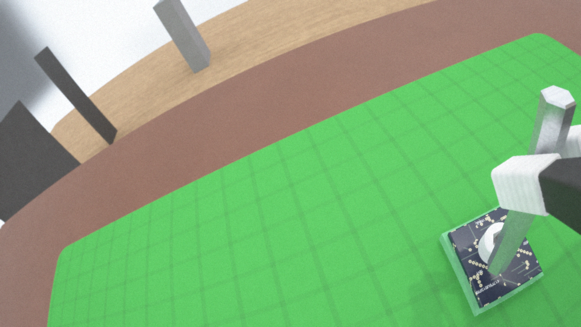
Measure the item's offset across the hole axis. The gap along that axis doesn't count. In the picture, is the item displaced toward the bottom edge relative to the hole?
Yes

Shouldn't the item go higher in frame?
Yes

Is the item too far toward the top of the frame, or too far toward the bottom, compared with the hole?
Too far toward the bottom

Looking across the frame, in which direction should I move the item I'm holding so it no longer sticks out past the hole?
To the right.

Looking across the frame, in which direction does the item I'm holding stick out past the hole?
To the left.

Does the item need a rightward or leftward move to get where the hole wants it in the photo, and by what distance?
Rightward, 6.0 mm

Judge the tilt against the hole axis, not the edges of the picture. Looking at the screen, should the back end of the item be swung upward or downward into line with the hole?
downward

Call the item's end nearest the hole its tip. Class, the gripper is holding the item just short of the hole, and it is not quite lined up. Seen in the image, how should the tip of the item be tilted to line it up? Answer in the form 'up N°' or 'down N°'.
up 11.8°
